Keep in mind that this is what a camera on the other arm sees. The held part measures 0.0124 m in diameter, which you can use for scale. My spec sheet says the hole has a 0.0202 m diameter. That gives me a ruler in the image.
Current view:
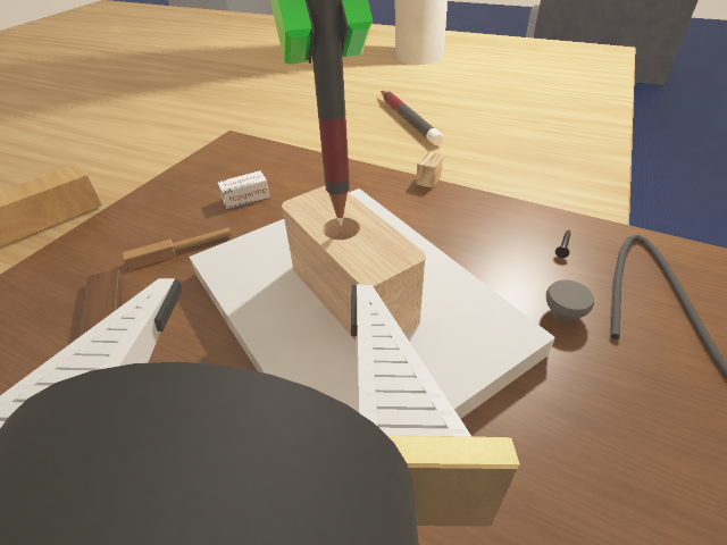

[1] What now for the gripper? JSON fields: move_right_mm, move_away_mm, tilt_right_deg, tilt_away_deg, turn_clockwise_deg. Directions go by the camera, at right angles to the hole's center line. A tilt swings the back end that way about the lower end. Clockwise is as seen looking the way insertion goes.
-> {"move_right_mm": 0.2, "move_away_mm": 2.2, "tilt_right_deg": 0, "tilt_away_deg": -1, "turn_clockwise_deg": 0}
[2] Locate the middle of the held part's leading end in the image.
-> (340, 224)
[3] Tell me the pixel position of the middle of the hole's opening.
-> (341, 228)
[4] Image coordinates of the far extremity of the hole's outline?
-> (340, 217)
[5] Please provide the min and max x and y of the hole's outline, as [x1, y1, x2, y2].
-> [322, 217, 359, 240]
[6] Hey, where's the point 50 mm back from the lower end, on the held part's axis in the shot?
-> (333, 136)
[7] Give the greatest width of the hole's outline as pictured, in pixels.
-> 37 px
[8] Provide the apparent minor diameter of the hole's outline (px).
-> 22 px
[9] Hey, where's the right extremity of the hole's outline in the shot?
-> (359, 227)
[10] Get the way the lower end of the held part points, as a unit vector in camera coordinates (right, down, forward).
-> [0.03, 0.74, 0.67]
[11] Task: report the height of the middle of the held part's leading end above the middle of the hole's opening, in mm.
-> 4 mm
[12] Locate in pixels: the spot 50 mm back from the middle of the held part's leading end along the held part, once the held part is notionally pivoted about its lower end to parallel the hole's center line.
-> (333, 137)
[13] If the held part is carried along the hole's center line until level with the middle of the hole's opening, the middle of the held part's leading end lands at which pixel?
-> (341, 230)
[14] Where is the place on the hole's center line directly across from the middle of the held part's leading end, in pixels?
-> (340, 222)
